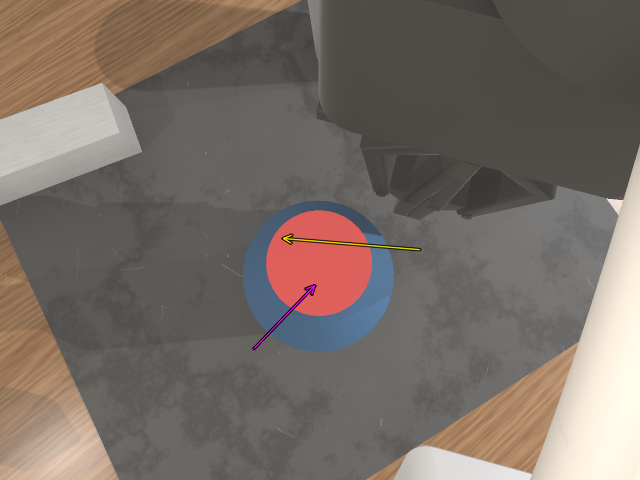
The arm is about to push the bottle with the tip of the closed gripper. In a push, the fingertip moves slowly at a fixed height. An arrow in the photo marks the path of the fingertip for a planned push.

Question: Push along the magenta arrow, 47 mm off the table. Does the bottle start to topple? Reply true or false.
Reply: false

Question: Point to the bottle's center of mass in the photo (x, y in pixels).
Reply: (318, 279)
